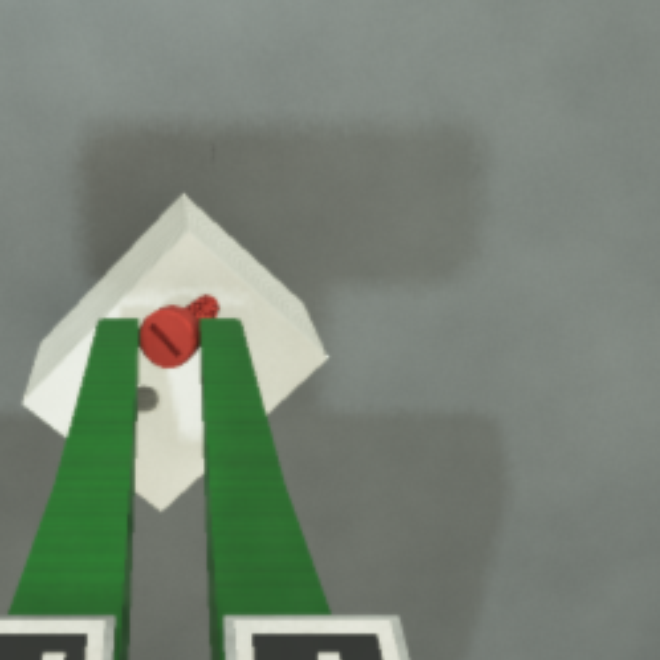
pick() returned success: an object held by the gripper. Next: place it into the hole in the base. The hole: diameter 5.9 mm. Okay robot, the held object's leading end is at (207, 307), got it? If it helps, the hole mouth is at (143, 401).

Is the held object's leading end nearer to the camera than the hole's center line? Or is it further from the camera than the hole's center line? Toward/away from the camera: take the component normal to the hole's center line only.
nearer
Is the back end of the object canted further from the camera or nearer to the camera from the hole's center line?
nearer
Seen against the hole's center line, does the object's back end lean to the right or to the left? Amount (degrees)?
left, 18.0 deg
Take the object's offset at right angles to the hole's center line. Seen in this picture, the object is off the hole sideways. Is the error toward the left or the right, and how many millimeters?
Toward the right, 12.9 mm
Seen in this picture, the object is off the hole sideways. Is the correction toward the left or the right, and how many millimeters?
Toward the left, 12.9 mm
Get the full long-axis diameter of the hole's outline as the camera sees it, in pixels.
30 px
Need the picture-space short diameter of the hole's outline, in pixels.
27 px
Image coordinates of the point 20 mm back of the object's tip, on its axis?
(174, 332)
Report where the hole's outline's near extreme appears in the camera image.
(142, 387)
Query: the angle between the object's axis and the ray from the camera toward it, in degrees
19.4 deg
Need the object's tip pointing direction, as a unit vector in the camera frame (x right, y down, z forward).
[0.30, -0.20, 0.93]
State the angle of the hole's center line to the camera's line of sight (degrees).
27.5 deg
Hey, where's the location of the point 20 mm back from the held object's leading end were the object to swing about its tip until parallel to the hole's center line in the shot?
(214, 352)
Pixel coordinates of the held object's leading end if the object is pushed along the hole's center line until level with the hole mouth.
(206, 301)
